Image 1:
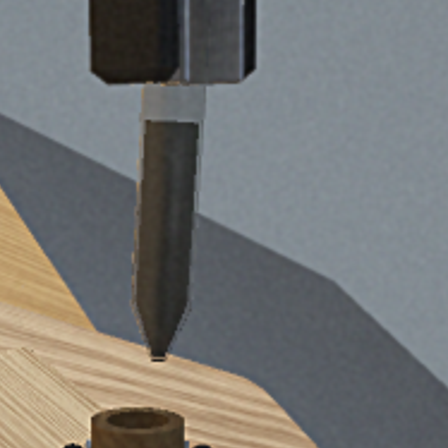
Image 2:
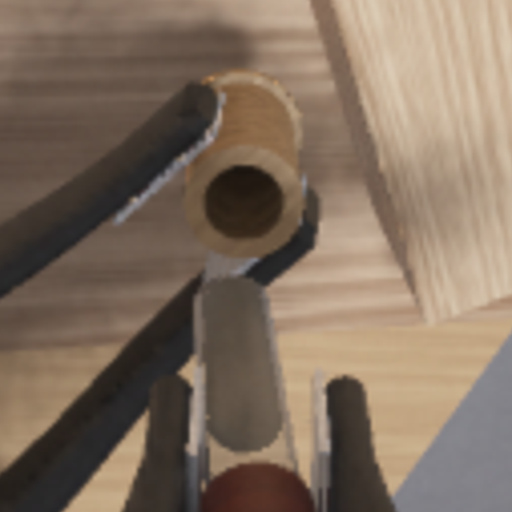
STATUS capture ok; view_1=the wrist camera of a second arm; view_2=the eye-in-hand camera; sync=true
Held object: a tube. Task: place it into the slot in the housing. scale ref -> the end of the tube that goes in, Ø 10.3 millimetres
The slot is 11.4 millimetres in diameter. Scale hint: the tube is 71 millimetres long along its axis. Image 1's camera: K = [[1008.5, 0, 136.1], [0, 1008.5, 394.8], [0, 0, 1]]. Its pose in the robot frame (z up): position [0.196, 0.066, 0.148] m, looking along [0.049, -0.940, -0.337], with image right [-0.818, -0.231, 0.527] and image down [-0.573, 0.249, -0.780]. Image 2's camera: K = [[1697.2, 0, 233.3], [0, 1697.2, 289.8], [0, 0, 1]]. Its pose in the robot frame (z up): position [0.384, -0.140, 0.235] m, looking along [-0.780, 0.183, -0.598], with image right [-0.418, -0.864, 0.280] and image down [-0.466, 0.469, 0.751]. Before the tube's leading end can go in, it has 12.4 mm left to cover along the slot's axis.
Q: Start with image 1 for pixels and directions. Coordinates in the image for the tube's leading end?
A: (158, 360)
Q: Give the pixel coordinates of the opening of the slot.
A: (137, 419)
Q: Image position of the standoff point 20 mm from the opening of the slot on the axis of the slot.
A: (138, 310)
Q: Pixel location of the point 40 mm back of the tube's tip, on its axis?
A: (172, 117)
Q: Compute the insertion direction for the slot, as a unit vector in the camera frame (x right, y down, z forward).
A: [-0.01, 0.97, 0.26]
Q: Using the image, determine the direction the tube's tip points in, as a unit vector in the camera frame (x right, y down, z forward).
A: [-0.05, 0.97, 0.25]
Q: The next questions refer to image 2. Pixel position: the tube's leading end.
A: (228, 281)
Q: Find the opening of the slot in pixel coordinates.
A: (243, 203)
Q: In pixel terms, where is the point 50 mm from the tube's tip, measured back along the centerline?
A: (250, 466)
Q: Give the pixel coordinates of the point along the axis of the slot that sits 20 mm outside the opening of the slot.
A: (246, 254)
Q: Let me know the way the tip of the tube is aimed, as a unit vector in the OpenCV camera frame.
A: [-0.05, -0.41, 0.91]
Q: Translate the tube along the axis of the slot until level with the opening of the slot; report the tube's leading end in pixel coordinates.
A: (227, 248)
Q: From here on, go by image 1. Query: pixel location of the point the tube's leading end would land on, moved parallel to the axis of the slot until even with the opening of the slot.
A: (157, 430)
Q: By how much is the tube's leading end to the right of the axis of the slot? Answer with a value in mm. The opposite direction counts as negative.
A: 3.5
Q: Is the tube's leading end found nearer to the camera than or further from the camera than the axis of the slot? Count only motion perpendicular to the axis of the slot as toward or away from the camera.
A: Nearer
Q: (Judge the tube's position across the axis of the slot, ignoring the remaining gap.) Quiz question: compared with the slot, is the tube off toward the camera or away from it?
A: Toward it
